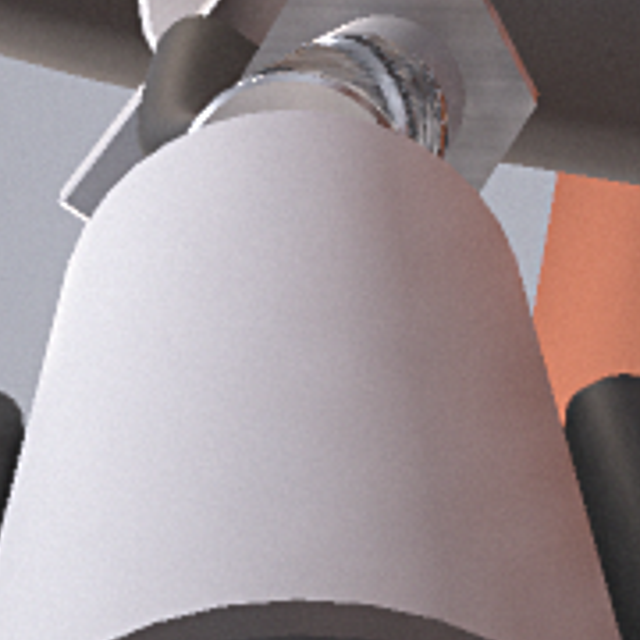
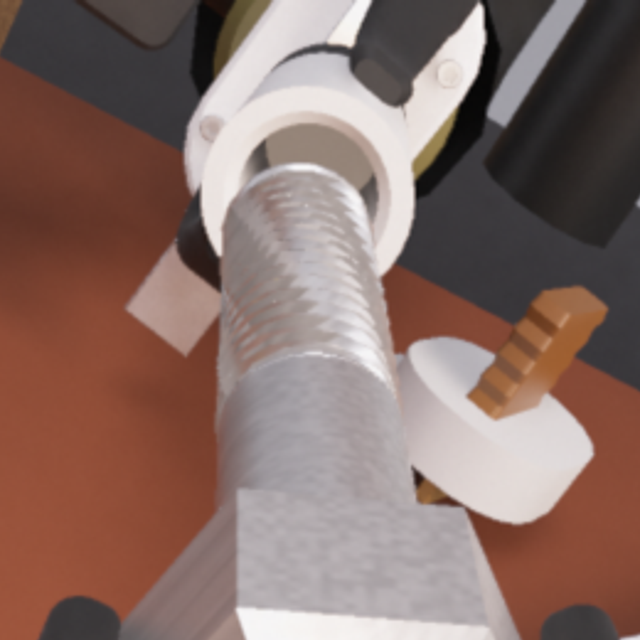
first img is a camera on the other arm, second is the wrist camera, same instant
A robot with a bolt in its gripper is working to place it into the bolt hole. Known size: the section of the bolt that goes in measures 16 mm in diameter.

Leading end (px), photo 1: (291, 196)
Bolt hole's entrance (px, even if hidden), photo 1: (293, 334)
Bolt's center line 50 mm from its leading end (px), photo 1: (366, 116)
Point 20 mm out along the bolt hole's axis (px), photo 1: (292, 203)
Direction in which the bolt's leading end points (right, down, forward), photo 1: [-0.12, 0.22, -0.97]
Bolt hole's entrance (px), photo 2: (307, 199)
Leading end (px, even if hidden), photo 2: (297, 232)
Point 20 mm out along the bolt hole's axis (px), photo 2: (297, 232)
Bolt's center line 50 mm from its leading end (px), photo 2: (315, 507)
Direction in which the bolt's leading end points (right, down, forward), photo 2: [-0.05, -0.63, 0.77]
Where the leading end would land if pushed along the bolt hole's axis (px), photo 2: (307, 198)
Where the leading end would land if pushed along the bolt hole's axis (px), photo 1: (292, 332)

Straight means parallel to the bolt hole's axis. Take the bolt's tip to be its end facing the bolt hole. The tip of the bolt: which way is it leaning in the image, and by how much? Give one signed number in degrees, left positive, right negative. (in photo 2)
5°

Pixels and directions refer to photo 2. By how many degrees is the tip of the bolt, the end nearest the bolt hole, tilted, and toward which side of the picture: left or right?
5° to the left

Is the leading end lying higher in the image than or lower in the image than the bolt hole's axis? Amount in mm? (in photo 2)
0 mm

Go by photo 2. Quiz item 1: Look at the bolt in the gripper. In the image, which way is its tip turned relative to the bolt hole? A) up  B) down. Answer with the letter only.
A

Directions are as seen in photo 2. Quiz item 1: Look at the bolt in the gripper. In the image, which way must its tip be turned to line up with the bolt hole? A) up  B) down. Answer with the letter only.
B
